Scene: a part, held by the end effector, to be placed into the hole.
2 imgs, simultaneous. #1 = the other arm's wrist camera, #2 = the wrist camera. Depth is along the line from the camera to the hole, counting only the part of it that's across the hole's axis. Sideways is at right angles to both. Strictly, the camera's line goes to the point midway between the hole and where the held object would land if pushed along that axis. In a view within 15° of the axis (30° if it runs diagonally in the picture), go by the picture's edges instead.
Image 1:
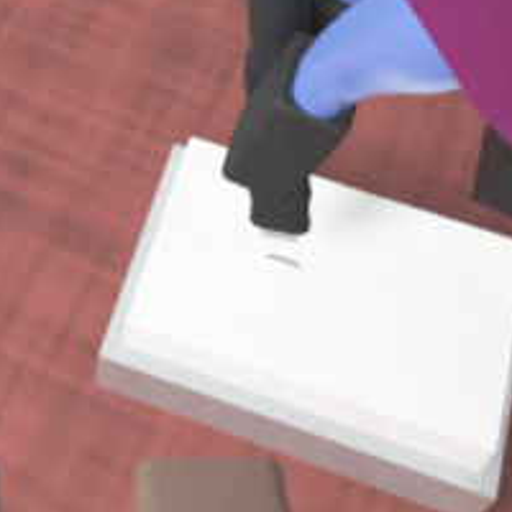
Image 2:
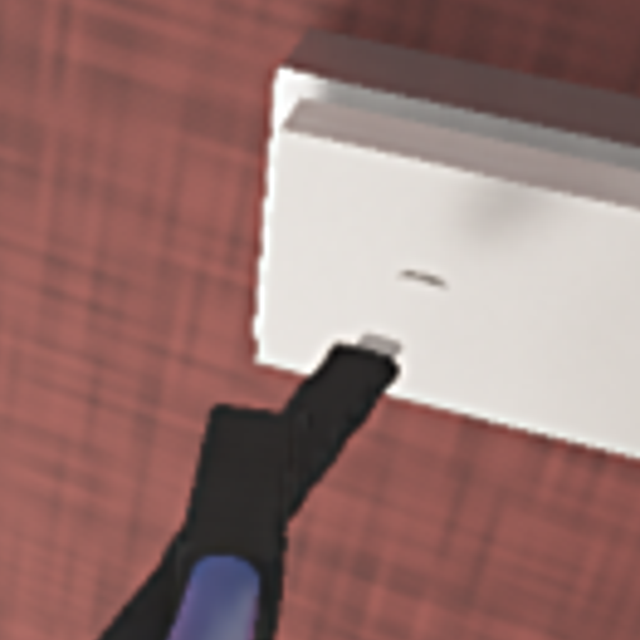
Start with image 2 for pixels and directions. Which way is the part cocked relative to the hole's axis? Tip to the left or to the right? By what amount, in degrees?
8 degrees right
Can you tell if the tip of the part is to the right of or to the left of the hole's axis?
Left
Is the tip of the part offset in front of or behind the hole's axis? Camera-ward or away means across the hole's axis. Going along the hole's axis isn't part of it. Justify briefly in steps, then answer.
Image 2: tip at [382, 338], hole at [423, 278]
Image 1: tip at [279, 238], hole at [285, 259]
Let g be the gap along the axis, d the offset away from image 2's camera, and s the offset to the right in image 2
s ≈ -1.2 mm
In image 2 it looks 7.8 mm out along the axis: 0.56 g + 0.83 d = 7.8
In image 1 it looks 2.5 mm out along the axis: 0.44 g - 0.88 d - 0.18 s = 2.5
Solving: g = 10.2 mm, d = 2.5 mm
Final answer: Behind
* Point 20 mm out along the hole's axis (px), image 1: [307, 196]
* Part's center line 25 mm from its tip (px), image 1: [279, 141]
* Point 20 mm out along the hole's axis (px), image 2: [377, 376]
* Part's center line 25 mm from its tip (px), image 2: [282, 465]
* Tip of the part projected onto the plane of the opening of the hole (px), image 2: [405, 290]
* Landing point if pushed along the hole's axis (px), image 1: [269, 268]
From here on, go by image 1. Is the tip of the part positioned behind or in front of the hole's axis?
In front
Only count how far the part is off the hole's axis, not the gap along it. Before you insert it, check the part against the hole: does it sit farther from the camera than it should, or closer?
Closer
